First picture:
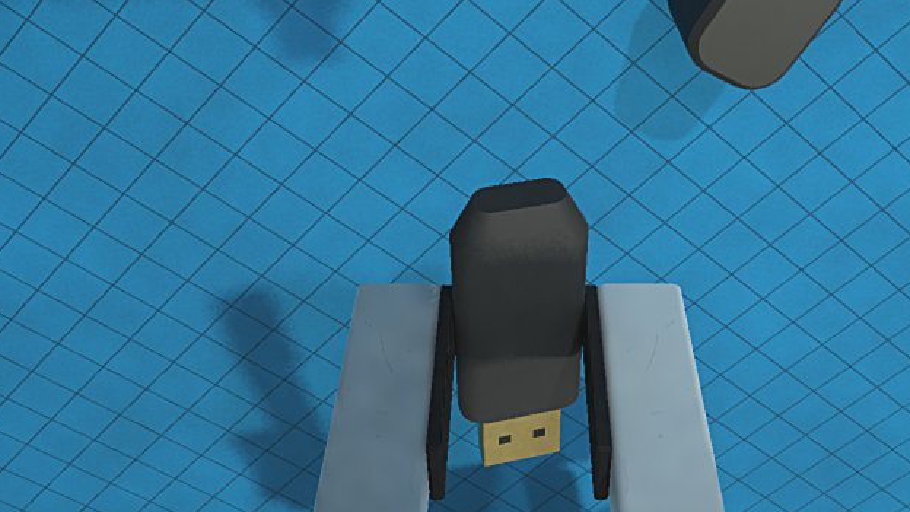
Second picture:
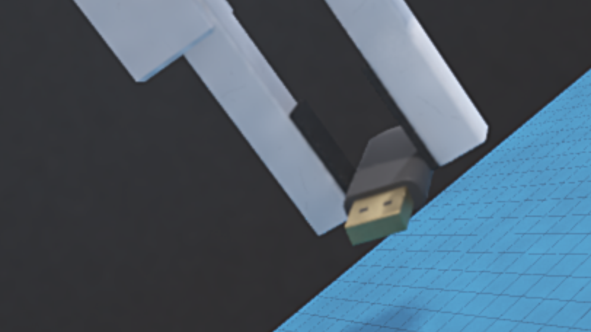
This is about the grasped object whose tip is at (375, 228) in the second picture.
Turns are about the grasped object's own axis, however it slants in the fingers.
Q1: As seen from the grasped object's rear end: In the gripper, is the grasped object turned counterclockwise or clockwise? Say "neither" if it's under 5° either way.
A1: counterclockwise

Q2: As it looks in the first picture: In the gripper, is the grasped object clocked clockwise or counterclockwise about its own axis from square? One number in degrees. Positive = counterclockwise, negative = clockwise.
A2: +13
